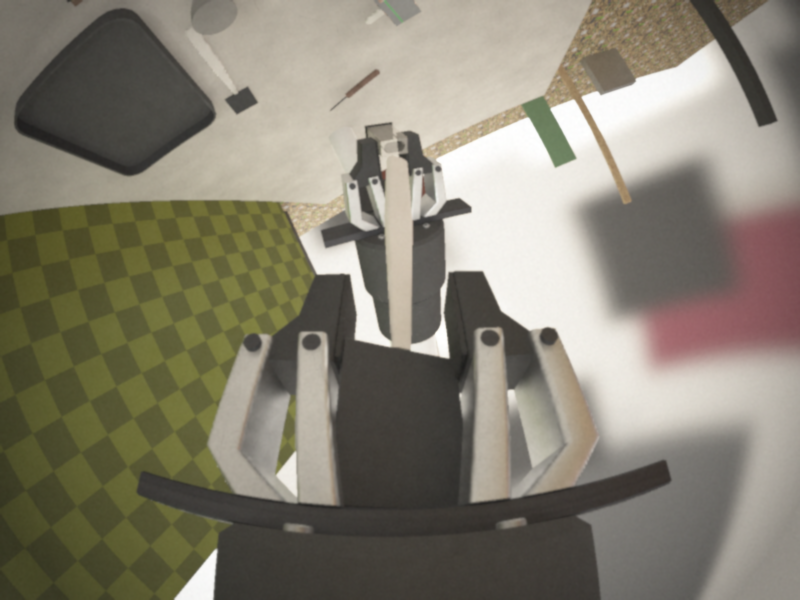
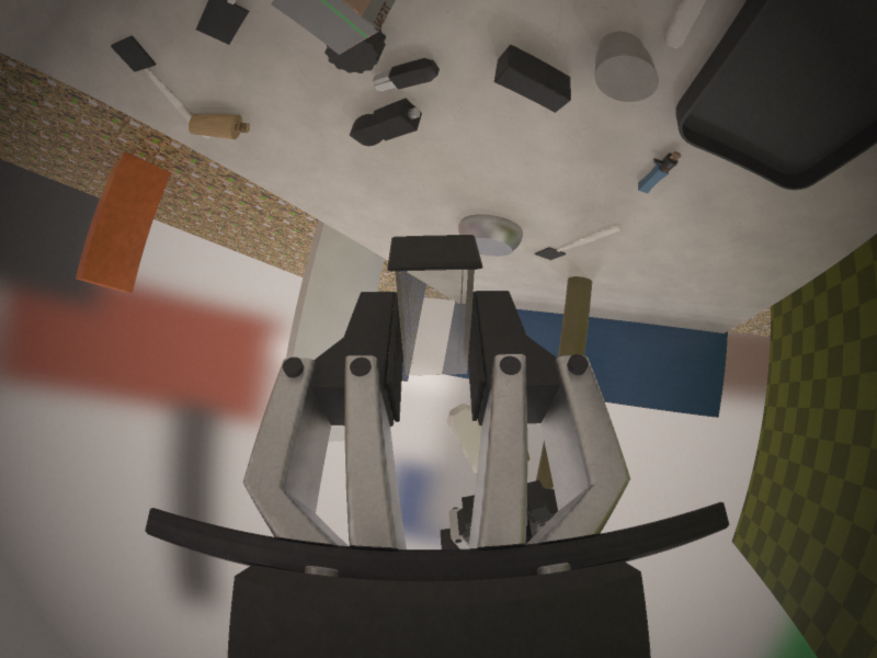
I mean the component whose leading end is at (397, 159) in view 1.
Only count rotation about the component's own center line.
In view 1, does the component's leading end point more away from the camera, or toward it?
Away
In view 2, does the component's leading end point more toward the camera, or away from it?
Toward
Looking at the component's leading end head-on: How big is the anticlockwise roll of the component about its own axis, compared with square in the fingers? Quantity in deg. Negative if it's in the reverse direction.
22
